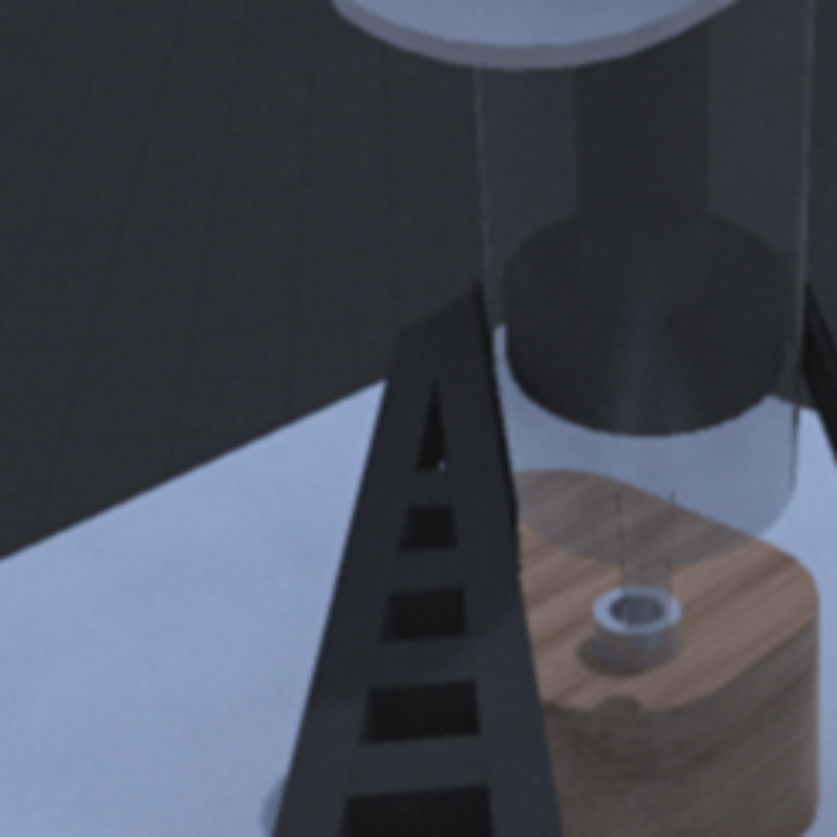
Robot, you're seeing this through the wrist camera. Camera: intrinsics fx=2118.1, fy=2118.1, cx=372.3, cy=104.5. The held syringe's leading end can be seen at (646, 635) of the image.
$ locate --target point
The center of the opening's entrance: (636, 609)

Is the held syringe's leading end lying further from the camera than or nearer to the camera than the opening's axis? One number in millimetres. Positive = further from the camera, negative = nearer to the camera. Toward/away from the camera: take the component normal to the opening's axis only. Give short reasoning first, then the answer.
Bottom at (646, 635), opening at (636, 609)
Gap along the axis ≈ 1.9 mm
Pushed straight in, it lands at (647, 656)
Its miss has a component of 47.2 px nearer to the camera
Scale that way ≈ 6.85 px/mm
Offset = 47.2 / 6.85 = 6.9 mm
So: -6.9

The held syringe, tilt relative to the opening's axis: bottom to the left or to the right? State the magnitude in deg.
1° left

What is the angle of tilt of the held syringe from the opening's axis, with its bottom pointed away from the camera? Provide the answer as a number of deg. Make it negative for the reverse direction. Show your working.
If it were straight, the held syringe would be seen about 57° from end-on
It's seen about 46° from end-on
Its top leans 57 - 46 = 11° nearer to the camera, so its bottom points further from the camera
So: 11
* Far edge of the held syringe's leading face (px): (646, 620)
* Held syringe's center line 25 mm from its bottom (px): (644, 385)
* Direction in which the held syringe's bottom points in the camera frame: [0.07, 0.86, 0.50]
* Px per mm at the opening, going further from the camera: 6.6
